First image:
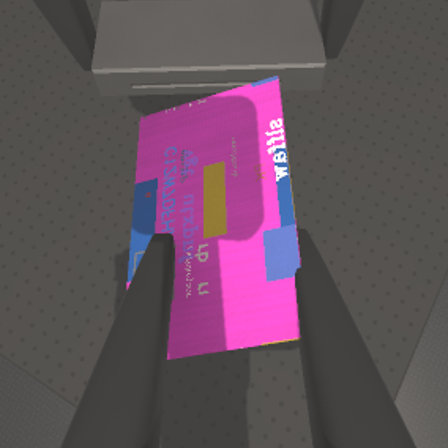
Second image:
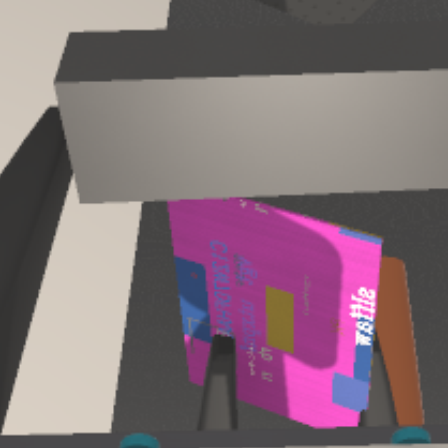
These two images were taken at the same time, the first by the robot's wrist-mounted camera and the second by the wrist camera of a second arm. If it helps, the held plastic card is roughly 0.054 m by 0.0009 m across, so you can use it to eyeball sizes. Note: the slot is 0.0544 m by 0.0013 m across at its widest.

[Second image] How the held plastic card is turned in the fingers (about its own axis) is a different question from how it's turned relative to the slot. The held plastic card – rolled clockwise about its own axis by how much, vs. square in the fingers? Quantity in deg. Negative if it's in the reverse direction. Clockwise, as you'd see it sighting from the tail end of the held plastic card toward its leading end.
-22.9
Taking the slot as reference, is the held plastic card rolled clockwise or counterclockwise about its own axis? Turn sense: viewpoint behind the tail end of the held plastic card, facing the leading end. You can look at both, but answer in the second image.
Counterclockwise
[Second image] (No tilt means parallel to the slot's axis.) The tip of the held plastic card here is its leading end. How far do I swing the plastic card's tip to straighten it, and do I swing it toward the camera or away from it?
2.4°, toward the camera
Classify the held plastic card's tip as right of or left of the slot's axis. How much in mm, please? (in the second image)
0.3 mm right
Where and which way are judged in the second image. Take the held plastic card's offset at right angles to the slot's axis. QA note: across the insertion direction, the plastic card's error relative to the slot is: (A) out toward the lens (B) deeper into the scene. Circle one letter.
A
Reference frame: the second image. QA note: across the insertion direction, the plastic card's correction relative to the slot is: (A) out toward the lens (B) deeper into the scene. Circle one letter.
B
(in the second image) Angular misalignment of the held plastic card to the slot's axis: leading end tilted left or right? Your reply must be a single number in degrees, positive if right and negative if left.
-0.6
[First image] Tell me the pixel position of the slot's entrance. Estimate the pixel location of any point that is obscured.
x=206, y=84
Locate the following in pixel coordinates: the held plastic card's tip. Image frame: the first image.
x=206, y=97
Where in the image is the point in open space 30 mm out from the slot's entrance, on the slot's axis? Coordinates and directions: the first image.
x=206, y=153
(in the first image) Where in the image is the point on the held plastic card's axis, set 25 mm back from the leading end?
x=207, y=156
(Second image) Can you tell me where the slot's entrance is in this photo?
x=266, y=167
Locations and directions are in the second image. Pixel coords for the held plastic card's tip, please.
x=268, y=206
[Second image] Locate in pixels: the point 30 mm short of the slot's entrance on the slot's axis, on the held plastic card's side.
x=267, y=249
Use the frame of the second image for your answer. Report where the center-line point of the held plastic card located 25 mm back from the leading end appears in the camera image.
x=270, y=275
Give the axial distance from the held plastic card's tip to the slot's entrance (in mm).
9.0
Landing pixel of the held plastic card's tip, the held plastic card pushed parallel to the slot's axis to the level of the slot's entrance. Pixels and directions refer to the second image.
x=268, y=179
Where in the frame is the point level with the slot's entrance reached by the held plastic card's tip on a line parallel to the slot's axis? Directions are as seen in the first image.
x=206, y=78
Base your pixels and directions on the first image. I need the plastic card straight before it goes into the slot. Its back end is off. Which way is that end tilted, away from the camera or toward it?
Toward the camera.
